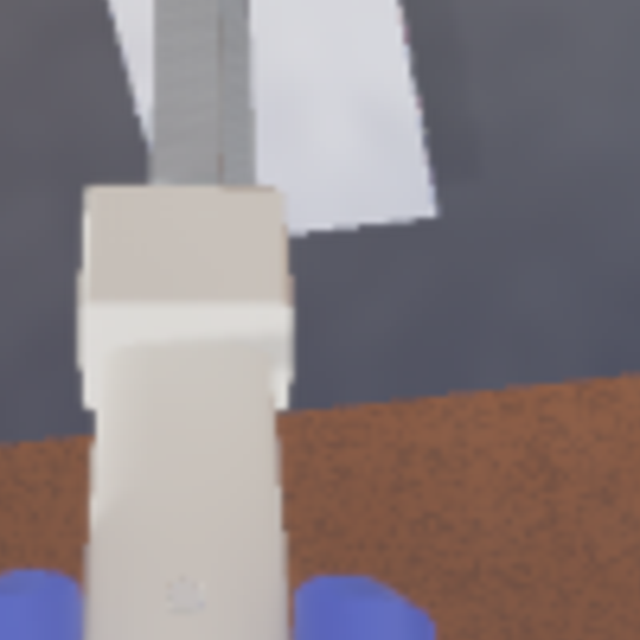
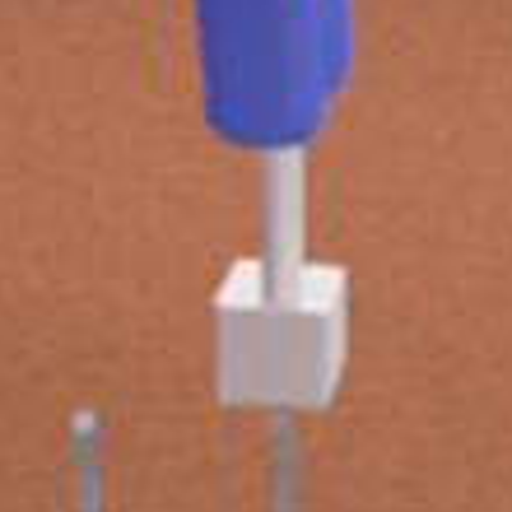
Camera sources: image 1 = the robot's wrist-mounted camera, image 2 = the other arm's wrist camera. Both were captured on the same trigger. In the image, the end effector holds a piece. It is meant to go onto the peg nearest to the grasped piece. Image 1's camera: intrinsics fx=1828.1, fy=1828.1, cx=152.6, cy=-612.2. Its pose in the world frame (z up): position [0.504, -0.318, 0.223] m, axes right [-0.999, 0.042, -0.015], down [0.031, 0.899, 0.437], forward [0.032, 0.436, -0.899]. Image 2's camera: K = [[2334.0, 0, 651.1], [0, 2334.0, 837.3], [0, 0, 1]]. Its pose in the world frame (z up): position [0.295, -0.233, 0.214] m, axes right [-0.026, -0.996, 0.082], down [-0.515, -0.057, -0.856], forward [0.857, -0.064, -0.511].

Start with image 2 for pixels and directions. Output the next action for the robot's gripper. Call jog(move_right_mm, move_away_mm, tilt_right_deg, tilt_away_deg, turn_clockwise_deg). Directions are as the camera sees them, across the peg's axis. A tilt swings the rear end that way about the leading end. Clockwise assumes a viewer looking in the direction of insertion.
jog(-0.1, -0.1, 0, 0, -10)
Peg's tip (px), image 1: (186, 186)
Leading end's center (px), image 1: (185, 235)
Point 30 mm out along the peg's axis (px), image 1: (187, 624)
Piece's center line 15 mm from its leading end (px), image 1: (185, 441)
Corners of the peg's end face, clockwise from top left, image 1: (150, 183), (219, 174), (223, 190), (154, 199)
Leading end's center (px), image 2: (281, 382)
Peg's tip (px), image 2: (281, 423)
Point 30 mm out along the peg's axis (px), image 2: (281, 105)
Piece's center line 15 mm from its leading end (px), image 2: (281, 225)
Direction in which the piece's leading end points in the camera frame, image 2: [-0.08, 0.86, 0.51]
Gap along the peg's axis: 4.1 mm
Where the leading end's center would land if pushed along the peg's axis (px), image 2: (281, 423)
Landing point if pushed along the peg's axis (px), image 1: (185, 186)
